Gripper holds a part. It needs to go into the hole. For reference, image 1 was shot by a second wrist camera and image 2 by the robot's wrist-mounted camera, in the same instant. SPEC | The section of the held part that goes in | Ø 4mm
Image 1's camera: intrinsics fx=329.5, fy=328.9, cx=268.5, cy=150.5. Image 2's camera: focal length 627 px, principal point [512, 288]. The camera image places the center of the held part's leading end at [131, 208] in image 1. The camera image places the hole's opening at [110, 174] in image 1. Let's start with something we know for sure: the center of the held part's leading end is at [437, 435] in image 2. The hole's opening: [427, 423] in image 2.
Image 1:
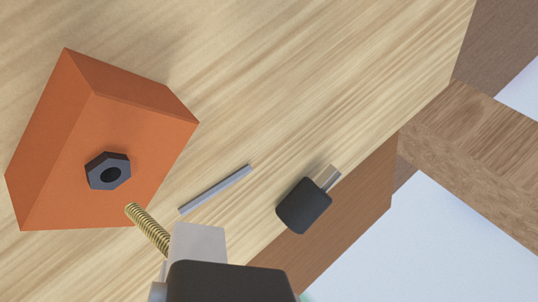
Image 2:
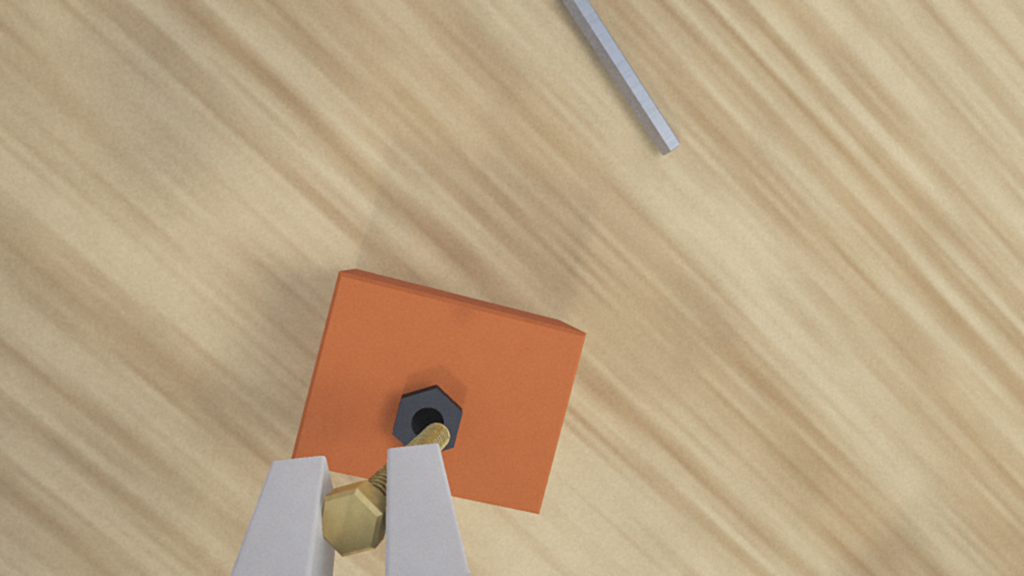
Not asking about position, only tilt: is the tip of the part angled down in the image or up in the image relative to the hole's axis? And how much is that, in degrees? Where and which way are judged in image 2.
1° down
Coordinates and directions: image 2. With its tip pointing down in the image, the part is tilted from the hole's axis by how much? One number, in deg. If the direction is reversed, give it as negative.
1
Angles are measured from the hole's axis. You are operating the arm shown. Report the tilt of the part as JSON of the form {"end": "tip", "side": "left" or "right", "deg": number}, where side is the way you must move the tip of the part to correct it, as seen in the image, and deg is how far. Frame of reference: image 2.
{"end": "tip", "side": "left", "deg": 16}
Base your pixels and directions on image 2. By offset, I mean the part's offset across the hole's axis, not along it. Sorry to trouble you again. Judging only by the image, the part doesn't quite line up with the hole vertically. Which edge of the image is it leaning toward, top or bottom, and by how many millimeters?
Top, 1 mm
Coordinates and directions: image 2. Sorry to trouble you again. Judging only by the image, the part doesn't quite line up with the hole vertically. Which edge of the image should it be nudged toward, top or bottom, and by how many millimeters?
Bottom, 1 mm
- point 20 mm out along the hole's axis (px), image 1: [140, 227]
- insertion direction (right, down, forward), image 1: [-0.61, -0.59, 0.53]
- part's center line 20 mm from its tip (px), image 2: [392, 480]
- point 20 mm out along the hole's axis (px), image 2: [426, 461]
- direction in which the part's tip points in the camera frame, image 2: [0.15, -0.03, 0.99]
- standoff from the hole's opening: 12 mm
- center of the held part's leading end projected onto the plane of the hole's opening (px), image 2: [436, 415]
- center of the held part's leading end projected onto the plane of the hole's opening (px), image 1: [114, 178]
